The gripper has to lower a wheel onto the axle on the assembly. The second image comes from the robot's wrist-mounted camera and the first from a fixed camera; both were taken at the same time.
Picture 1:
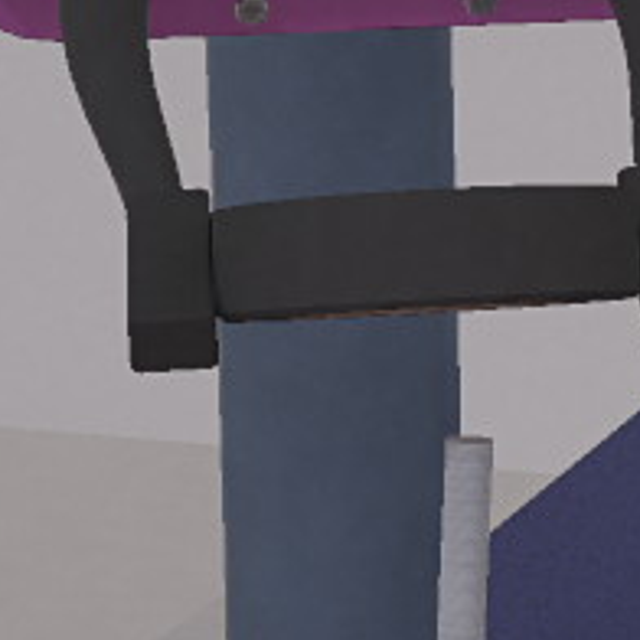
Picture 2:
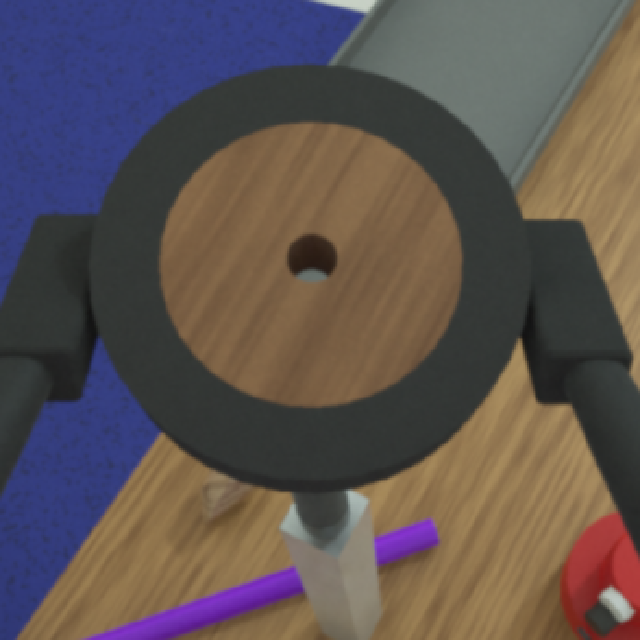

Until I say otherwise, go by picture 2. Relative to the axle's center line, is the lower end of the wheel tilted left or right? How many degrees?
3° left
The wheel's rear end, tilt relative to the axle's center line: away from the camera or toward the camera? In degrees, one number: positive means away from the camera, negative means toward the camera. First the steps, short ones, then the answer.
If it were straight, the wheel would be seen about 28° from end-on
It's seen about 18° from end-on
Its rear end leans 28 - 18 = 10° toward the camera, so its lower end points away from the camera
Final answer: -10
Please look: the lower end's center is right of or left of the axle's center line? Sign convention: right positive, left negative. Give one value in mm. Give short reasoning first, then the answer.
Lower end at (311, 292), axle at (281, 345)
Gap along the axis ≈ 15.3 mm
Pushed straight on, it lands at (320, 343)
Its miss has a component of 38.8 px right
Scale that way ≈ 7.32 px/mm
Offset = 38.8 / 7.32 = 5.3 mm
Final answer: 5.3
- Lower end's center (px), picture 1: (430, 310)
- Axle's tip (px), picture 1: (470, 439)
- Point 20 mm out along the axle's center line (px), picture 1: (477, 271)
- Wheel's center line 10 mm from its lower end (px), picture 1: (426, 224)
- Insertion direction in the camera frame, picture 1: [-0.05, 1.00, 0.06]
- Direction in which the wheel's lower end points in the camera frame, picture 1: [0.06, 0.99, -0.09]
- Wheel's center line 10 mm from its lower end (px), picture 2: (311, 265)
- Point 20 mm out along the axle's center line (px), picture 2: (263, 277)
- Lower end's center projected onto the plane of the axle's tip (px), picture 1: (424, 439)
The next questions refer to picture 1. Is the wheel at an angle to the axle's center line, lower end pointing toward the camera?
Yes
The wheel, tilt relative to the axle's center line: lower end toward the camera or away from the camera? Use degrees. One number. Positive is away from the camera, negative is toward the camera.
-9
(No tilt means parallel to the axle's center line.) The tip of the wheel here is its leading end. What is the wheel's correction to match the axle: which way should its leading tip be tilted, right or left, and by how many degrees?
Left, 6 degrees
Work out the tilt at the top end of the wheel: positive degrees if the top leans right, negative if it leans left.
-6°
